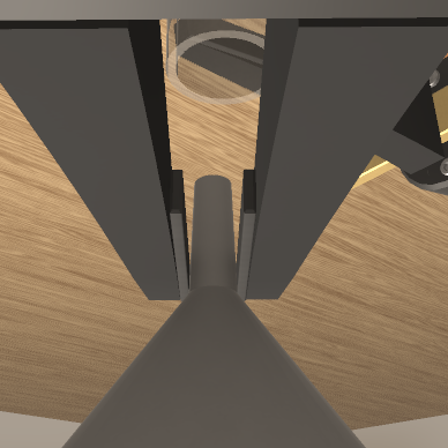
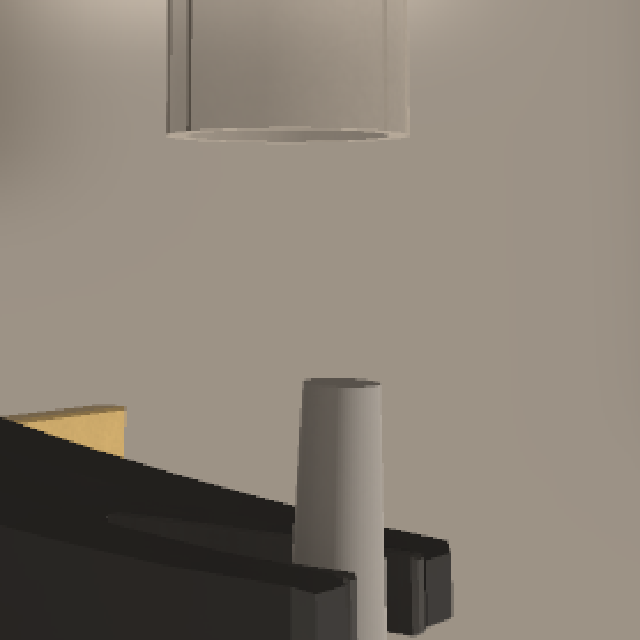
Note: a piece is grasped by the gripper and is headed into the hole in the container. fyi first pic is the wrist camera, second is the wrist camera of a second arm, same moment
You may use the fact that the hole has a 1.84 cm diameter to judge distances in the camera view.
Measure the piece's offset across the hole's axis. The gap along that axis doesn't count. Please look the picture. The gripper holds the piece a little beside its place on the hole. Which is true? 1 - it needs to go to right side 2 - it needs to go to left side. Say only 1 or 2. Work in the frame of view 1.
1

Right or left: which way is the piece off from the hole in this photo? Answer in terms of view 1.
It's off to the left.

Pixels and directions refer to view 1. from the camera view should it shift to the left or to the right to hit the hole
to the right

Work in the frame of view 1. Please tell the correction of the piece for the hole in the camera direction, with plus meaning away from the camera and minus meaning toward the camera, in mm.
-4.2 mm

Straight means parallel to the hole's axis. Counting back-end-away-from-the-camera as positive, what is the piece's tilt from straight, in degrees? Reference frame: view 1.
-2 degrees

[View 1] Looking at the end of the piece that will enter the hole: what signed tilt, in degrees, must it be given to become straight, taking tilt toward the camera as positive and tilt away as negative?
2°

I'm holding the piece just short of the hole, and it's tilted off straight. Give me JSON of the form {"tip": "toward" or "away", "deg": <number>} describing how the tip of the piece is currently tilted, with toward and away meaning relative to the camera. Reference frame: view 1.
{"tip": "away", "deg": 2}
